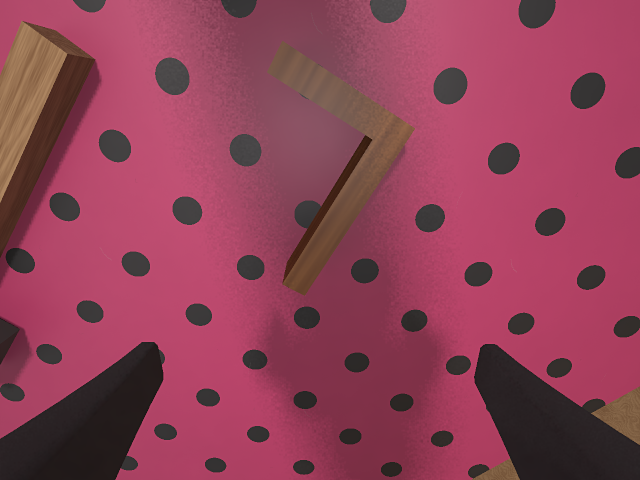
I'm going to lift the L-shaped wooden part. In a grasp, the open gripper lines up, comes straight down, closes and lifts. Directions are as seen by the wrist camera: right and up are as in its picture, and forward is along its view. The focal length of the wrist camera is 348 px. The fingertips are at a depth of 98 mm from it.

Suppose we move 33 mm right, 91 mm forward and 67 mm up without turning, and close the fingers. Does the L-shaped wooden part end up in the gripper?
Yes.

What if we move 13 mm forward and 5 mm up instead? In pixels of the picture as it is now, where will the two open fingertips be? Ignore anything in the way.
(180, 329) and (458, 331)

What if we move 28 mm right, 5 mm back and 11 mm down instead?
(258, 407) and (591, 409)

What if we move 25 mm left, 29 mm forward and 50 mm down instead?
(128, 470) and (371, 472)

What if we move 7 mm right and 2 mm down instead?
(187, 366) and (503, 368)
